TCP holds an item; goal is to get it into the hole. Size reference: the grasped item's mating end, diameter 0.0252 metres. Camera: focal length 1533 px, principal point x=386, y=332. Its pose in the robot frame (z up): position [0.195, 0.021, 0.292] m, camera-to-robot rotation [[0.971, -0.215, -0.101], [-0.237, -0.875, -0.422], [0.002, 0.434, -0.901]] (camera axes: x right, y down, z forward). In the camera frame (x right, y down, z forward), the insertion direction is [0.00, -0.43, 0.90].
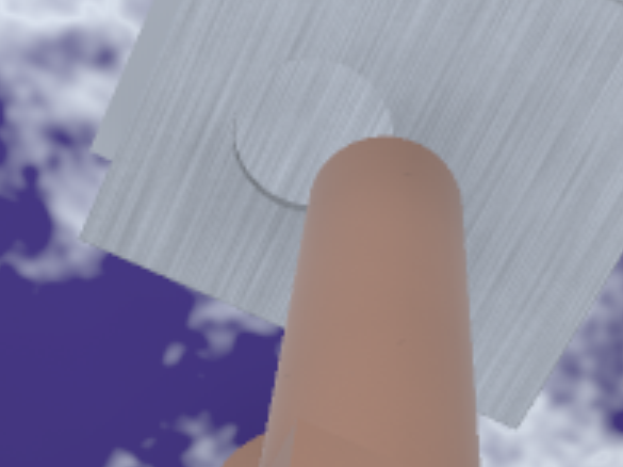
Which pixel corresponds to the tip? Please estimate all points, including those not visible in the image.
x=385, y=205
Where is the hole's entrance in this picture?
x=312, y=137
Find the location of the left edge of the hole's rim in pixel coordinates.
x=232, y=132
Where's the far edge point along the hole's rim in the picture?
x=309, y=212
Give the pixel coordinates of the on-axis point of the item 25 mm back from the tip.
x=382, y=266
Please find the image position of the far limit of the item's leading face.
x=381, y=265
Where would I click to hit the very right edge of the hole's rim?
x=392, y=142
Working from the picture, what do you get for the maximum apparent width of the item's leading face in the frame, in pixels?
129
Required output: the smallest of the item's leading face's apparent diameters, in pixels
120
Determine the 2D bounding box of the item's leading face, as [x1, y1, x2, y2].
[321, 144, 449, 265]
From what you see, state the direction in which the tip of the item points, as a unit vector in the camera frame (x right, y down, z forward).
[0.02, -0.43, 0.90]
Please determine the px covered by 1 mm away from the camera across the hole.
6.0
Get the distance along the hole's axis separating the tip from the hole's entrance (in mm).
0
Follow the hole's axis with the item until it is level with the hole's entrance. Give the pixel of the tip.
x=385, y=205
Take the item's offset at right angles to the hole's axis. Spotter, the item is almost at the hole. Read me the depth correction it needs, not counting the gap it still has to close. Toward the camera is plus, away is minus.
+11 mm
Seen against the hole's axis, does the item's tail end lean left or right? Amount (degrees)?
1 deg left
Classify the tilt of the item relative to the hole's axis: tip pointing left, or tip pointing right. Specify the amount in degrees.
1 deg right
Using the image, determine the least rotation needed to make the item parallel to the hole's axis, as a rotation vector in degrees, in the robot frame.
[0, 1, 0]
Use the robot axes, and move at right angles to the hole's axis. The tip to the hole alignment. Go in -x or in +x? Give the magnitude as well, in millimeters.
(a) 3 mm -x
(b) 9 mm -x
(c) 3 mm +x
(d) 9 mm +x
b
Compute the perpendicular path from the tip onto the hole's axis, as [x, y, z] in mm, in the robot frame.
[-8.6, 14.0, 0.0]
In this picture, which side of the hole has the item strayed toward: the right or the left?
It has strayed toward the right.
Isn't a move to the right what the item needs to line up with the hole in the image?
No
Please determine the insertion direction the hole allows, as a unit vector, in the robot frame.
[0.00, 0.00, -1.00]
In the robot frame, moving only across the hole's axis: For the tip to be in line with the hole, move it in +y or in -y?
+y
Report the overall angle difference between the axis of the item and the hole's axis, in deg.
1
